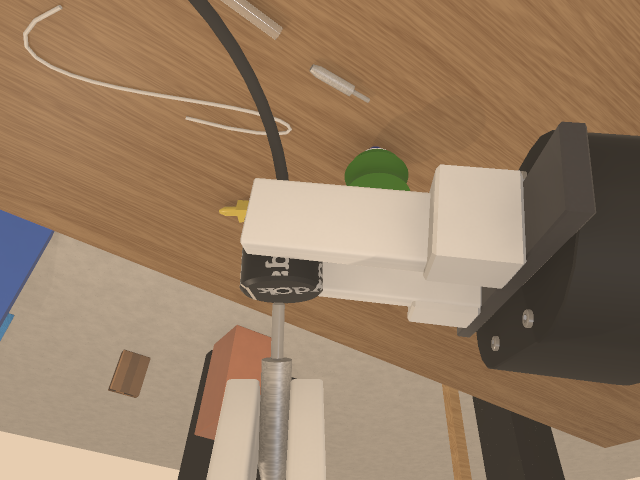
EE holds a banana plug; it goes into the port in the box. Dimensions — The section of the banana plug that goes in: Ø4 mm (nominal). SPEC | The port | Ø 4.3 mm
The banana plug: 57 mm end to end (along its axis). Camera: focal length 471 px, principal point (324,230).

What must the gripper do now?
Swing the banana plug's tail end 19° nearer to the camera, pivoting on its leading end. Move the banana plug 1.2 mm to the right and 0.6 mm nearer to the camera. Then guide it straight in.

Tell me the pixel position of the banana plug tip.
(278,302)

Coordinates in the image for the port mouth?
(282,290)

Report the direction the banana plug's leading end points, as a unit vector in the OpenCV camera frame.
[0.02, -0.99, 0.10]

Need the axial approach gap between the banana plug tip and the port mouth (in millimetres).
3.8

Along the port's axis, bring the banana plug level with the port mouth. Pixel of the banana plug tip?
(279,291)

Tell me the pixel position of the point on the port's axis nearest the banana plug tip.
(282,302)
